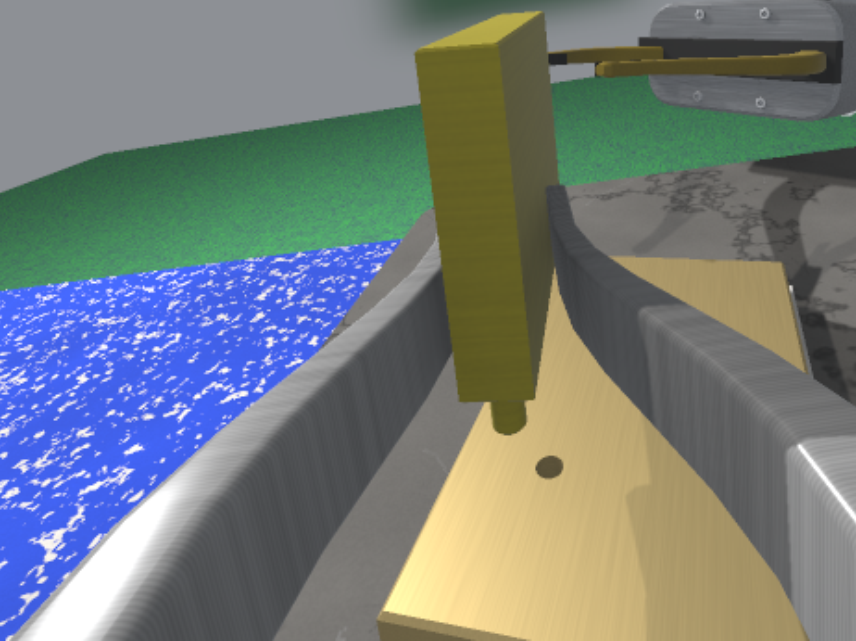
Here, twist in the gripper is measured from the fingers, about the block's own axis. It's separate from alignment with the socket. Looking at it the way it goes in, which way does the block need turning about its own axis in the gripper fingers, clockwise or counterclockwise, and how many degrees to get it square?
8.6° counterclockwise
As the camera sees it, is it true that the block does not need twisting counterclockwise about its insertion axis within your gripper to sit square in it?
No
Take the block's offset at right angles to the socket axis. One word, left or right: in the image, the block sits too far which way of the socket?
left
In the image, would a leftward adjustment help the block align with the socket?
No
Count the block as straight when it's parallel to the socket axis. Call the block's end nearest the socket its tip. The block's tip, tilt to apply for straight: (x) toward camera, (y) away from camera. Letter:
y
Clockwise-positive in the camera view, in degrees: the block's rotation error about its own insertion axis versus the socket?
-10.3°
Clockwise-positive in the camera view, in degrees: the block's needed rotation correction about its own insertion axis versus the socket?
10.3°
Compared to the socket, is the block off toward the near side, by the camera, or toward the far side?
Toward the near side, 22 mm.
